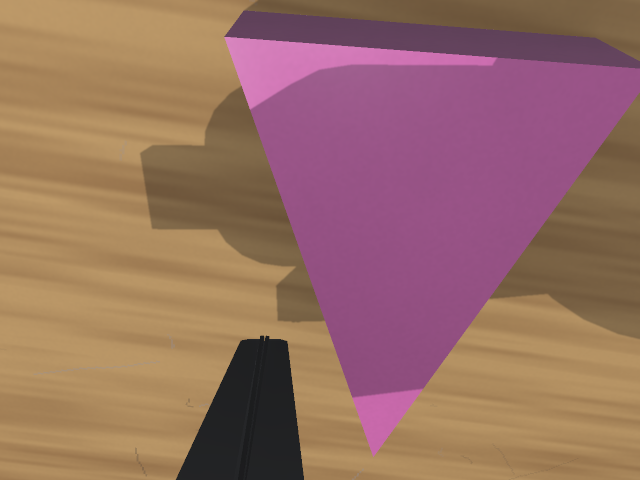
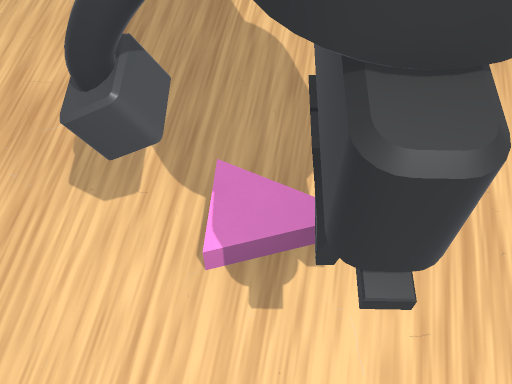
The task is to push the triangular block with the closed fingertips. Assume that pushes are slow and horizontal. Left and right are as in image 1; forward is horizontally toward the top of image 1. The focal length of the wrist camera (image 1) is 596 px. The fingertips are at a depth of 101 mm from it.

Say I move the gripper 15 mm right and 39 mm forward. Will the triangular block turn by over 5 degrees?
Yes.
